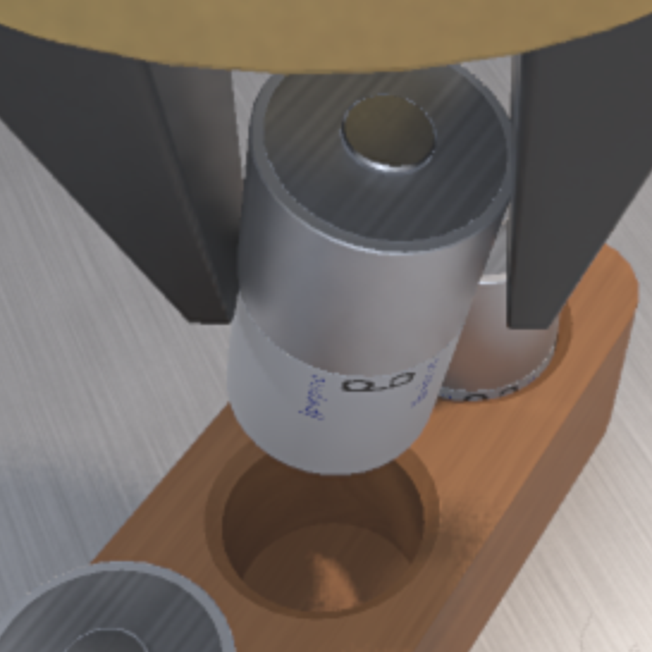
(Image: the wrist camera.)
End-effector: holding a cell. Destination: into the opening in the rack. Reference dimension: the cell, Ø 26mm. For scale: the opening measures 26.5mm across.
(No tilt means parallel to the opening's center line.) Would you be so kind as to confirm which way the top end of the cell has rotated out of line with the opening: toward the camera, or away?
Toward
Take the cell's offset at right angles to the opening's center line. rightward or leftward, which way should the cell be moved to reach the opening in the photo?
leftward
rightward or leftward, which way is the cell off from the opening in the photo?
rightward
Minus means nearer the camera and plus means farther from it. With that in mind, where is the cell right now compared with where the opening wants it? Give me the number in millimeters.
+9.2 mm
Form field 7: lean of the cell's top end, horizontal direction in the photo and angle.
Right, 7°
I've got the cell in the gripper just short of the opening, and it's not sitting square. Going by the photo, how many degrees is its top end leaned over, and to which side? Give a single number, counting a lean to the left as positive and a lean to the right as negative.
-7°
